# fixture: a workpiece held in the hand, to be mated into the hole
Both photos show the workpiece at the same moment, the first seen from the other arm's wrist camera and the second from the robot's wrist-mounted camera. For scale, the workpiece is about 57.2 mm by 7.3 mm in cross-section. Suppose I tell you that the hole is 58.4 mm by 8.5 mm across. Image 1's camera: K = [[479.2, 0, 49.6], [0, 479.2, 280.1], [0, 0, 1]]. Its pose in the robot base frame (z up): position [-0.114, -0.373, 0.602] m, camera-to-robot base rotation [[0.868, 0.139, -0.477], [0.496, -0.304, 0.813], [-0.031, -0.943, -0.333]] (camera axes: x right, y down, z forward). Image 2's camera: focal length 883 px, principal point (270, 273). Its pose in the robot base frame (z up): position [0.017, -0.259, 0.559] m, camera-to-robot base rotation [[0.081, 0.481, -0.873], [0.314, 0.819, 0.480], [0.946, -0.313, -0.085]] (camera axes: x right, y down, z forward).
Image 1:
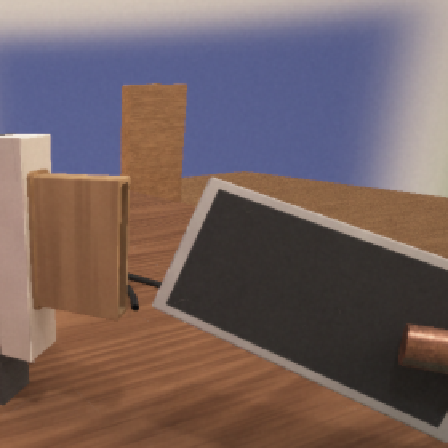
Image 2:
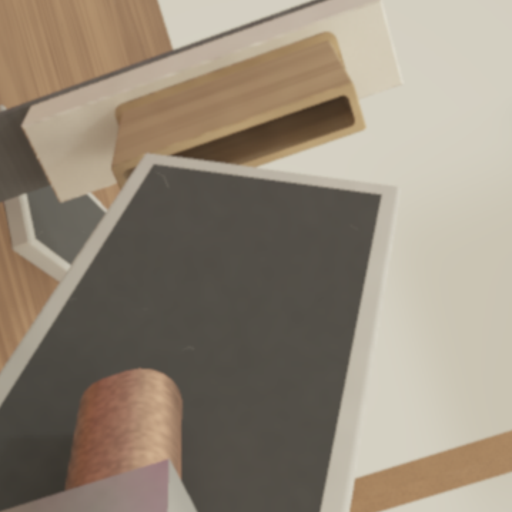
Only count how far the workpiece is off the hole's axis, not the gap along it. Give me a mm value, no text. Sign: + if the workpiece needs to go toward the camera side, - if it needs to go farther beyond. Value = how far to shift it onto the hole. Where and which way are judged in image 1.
-1.0
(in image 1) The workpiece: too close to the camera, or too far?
Too close
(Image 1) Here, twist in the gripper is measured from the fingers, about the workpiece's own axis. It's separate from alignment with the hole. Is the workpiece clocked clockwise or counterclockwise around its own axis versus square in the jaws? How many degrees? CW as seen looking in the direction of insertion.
21 degrees clockwise
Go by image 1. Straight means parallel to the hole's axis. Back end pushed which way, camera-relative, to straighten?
Toward the camera.
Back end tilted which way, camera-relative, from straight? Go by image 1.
Away from the camera.
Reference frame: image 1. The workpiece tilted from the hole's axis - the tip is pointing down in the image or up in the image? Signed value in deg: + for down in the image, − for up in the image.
-16
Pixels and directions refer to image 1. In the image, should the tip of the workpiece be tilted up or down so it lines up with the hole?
down
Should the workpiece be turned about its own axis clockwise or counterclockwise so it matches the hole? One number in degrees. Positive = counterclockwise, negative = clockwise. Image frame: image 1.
21
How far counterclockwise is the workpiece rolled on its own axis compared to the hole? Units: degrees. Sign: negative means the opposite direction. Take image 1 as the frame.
-21
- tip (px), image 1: (180, 243)
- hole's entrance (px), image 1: (123, 250)
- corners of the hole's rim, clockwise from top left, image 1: (121, 184), (128, 181), (125, 309), (118, 315)
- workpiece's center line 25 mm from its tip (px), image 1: (240, 267)
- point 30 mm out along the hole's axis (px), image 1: (192, 258)
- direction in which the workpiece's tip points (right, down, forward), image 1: [-0.85, -0.41, 0.33]
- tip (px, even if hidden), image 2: (269, 182)
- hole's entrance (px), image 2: (238, 148)
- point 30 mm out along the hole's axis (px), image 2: (245, 197)
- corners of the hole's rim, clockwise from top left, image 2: (121, 171), (347, 93), (356, 124), (134, 201)
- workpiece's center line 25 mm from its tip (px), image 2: (244, 244)
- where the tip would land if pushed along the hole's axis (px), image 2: (261, 142)
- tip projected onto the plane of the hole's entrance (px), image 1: (124, 237)
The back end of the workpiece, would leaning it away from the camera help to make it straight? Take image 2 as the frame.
No
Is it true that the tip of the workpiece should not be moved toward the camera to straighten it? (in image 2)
Yes
